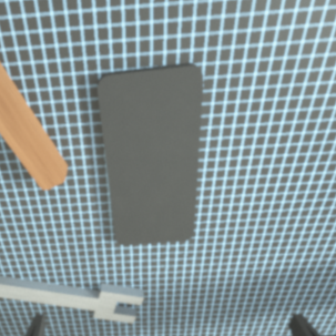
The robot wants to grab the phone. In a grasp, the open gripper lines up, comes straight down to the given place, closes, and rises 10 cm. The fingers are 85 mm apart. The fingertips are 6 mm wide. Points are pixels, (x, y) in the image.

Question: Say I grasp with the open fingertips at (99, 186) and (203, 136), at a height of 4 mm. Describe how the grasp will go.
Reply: It's held firmly, and lifts cleanly.
